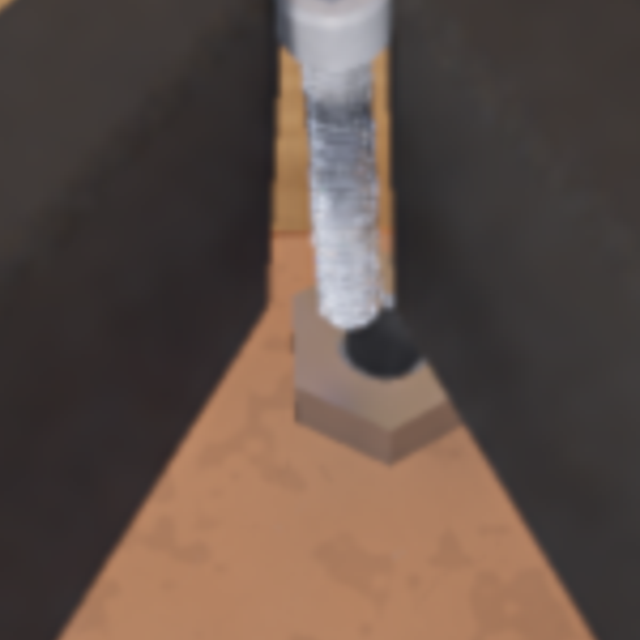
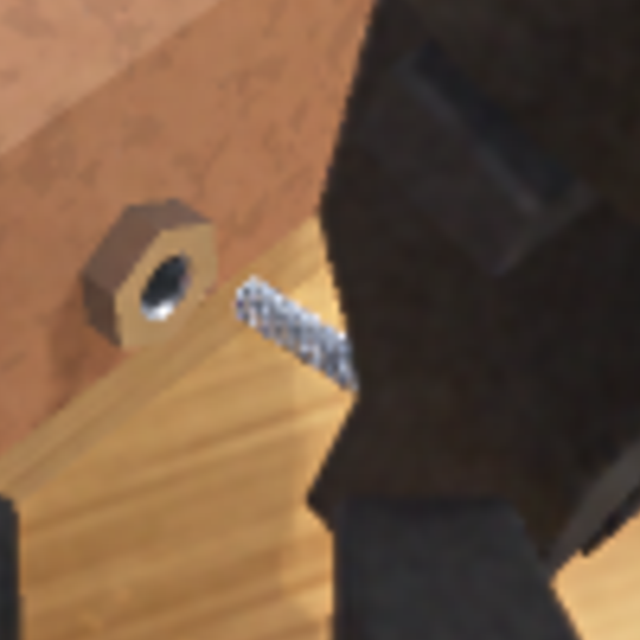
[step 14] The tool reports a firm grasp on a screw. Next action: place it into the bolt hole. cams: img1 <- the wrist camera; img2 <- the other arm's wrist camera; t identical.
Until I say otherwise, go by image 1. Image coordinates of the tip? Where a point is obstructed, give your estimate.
(350, 302)

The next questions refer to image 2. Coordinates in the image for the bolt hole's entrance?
(167, 286)

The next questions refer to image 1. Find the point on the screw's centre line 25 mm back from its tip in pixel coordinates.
(335, 49)

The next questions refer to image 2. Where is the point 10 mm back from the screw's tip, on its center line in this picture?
(331, 353)

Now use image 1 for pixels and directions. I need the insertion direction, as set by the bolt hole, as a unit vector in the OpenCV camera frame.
[0.01, 0.67, 0.74]

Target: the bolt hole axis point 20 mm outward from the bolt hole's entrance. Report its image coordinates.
(390, 154)

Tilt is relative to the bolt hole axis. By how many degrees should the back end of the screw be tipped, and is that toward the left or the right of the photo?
2°, toward the right.

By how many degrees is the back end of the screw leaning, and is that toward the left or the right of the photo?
2°, toward the left.

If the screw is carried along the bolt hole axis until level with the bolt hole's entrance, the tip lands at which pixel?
(349, 368)

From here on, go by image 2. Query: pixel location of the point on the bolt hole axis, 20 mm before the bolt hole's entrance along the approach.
(328, 402)

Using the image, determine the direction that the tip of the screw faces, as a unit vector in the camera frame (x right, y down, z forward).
[-0.71, -0.55, 0.44]

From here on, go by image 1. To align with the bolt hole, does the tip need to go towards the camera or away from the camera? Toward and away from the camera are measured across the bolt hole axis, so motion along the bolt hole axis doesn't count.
away

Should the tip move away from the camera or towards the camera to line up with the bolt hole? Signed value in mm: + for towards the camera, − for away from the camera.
-2

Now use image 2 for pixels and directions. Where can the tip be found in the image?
(246, 297)

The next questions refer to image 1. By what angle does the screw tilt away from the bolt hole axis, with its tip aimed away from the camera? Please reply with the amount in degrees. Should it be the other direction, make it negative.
0

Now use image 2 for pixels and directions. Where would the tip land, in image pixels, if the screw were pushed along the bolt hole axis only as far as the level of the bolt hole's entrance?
(185, 254)

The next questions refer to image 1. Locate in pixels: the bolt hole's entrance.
(385, 337)

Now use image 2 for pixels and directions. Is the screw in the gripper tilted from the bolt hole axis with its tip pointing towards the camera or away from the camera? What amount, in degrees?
towards, 1°
